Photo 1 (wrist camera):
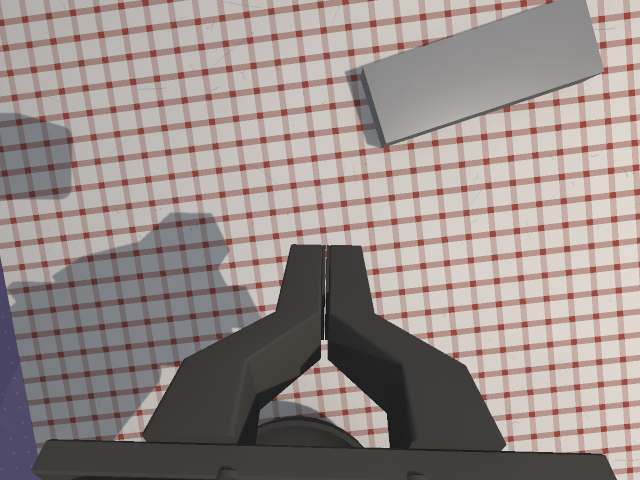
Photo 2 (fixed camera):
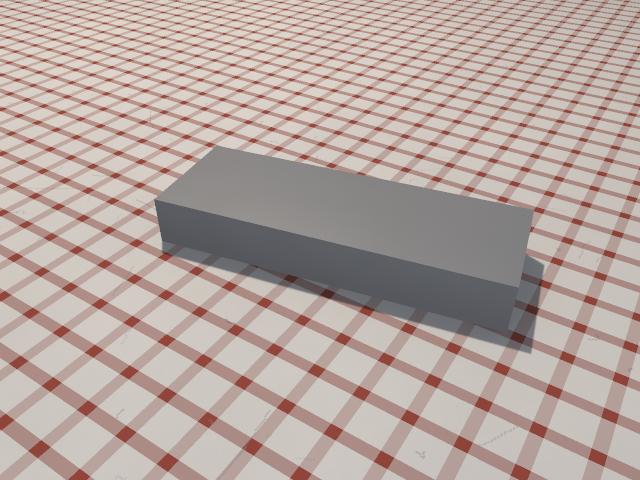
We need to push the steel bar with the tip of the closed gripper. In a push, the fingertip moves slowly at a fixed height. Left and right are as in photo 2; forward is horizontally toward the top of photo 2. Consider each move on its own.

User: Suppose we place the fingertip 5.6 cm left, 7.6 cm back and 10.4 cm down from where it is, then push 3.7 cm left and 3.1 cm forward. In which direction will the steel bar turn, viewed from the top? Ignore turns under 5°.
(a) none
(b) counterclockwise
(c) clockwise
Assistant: a

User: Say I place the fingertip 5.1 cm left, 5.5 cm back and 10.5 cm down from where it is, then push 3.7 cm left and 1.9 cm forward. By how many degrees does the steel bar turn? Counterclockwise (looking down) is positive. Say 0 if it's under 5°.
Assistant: 0

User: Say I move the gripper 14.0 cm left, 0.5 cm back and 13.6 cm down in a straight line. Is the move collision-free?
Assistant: No

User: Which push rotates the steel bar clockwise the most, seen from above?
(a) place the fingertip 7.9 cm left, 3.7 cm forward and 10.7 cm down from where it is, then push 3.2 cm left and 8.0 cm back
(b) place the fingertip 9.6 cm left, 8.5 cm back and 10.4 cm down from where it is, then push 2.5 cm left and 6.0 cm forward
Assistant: (a)

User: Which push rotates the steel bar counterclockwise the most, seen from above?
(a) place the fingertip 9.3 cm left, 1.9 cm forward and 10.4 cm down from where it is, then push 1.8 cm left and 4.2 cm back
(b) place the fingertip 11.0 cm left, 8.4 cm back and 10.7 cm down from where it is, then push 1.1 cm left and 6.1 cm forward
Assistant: (b)

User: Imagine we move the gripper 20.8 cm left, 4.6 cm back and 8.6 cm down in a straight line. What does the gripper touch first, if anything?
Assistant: Nothing

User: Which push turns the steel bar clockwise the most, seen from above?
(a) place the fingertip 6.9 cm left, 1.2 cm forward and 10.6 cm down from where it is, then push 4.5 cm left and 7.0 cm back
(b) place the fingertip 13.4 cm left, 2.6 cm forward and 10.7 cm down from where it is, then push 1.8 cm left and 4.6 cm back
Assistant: (a)

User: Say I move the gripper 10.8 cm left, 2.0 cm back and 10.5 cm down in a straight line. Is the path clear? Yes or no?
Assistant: No

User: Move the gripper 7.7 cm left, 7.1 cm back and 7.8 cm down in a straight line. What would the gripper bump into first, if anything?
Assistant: Nothing
